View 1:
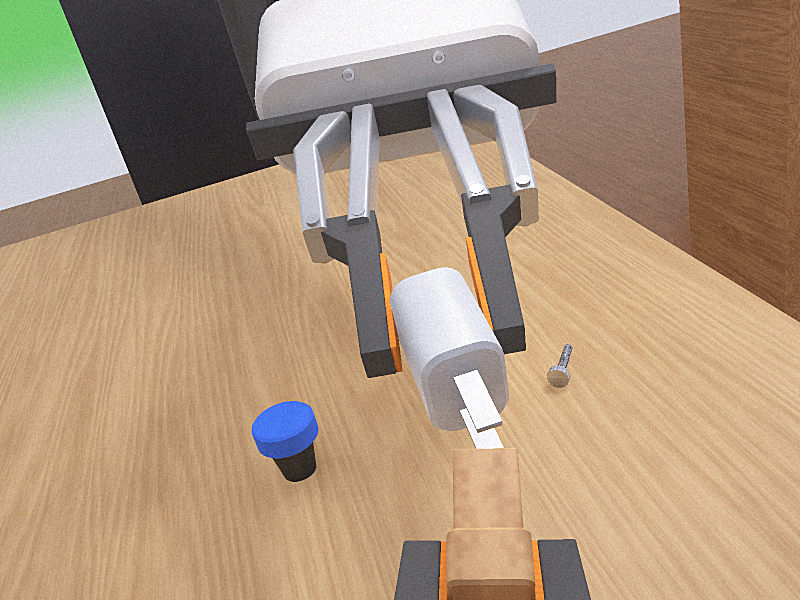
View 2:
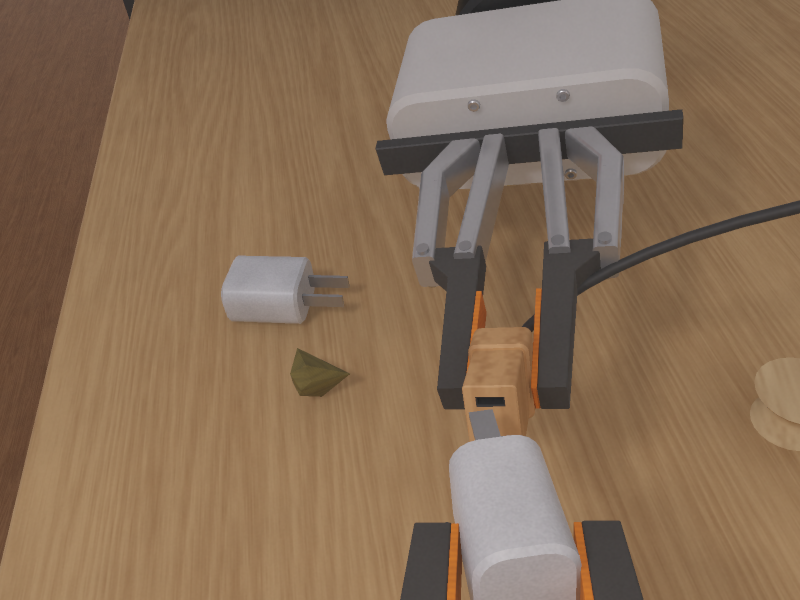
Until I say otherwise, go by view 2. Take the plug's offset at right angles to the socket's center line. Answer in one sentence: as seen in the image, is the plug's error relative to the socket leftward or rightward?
Its error is leftward.

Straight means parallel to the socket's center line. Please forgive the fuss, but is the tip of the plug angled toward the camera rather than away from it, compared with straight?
Yes

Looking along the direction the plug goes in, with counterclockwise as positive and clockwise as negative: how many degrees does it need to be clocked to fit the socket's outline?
4°

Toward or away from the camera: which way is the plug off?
Toward the camera

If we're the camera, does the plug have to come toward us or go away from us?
away from us

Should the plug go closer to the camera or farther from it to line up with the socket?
Farther

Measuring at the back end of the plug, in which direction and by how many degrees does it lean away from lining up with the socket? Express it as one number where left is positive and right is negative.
-19°
